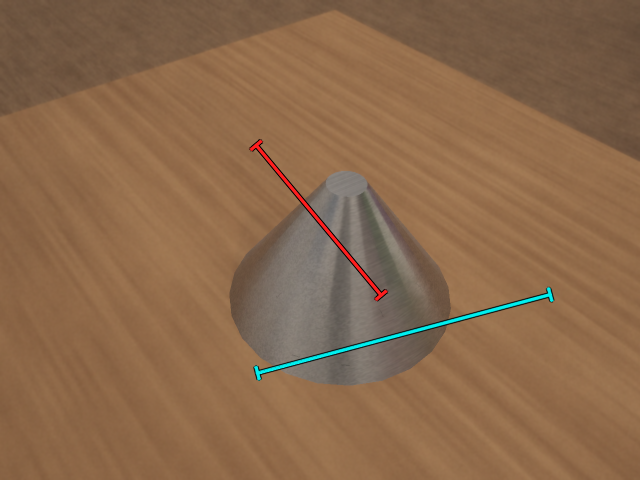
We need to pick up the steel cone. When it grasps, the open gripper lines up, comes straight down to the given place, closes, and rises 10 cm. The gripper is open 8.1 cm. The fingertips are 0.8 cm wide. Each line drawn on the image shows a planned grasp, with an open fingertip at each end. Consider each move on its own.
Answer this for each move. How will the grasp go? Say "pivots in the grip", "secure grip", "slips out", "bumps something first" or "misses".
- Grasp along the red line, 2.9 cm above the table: slips out
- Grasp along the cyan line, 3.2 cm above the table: misses
